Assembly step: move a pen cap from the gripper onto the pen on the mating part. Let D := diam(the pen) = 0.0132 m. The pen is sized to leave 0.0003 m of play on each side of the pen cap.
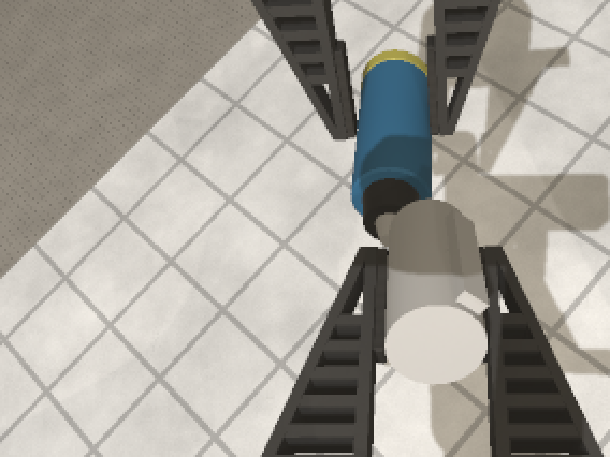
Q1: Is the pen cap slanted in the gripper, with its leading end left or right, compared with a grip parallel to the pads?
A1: Left

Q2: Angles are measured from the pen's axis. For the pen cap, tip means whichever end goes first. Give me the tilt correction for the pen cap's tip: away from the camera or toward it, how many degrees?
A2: Toward the camera, 18°

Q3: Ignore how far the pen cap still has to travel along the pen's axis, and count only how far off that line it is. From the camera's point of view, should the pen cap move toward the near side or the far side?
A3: Toward the far side.

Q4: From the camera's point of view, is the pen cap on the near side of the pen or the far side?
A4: The near side.

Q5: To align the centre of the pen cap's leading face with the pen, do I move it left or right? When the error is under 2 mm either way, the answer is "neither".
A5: Left

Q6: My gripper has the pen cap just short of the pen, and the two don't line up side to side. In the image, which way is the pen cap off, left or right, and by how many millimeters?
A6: Right, 8.4 mm

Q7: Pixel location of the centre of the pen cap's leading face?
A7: (428, 234)

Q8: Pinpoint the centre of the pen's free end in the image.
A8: (389, 241)

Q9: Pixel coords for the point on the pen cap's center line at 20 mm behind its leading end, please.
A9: (432, 288)

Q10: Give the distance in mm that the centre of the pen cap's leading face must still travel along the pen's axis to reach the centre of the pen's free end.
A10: 2.6 mm

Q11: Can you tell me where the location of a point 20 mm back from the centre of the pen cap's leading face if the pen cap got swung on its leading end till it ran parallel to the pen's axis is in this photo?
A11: (429, 312)

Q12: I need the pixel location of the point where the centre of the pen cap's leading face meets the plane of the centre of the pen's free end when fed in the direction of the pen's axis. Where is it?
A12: (428, 225)

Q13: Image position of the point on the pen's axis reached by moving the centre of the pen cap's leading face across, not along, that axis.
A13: (388, 249)
